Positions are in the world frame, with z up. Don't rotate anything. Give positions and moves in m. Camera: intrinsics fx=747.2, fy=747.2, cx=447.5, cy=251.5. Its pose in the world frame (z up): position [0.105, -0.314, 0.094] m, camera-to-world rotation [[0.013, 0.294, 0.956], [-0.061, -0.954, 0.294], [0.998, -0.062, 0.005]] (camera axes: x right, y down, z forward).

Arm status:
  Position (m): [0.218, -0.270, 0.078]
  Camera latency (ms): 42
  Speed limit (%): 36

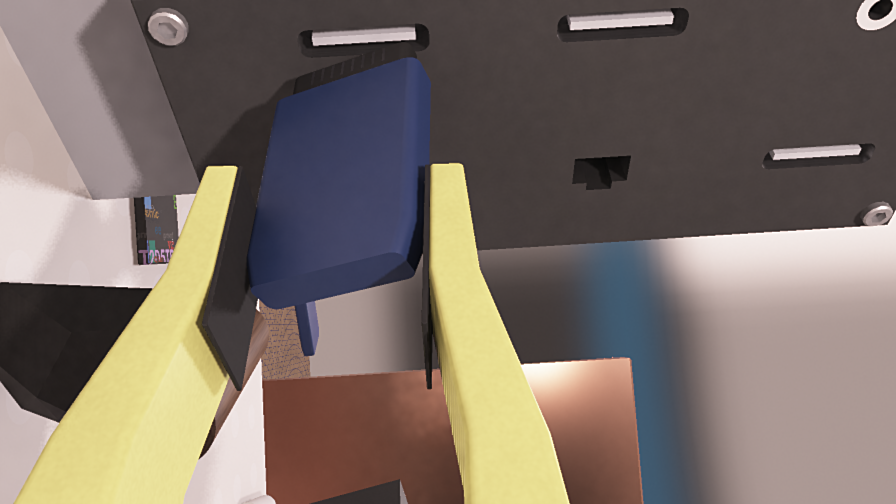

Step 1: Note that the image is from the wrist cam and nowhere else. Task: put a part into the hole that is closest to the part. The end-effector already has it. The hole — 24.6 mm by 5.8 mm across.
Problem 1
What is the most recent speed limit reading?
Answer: 36%
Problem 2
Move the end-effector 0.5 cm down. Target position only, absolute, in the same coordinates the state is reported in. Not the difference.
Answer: [0.218, -0.270, 0.073]
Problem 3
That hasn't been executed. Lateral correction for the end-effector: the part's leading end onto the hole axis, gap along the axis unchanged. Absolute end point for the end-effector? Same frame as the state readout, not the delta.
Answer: [0.215, -0.269, 0.080]
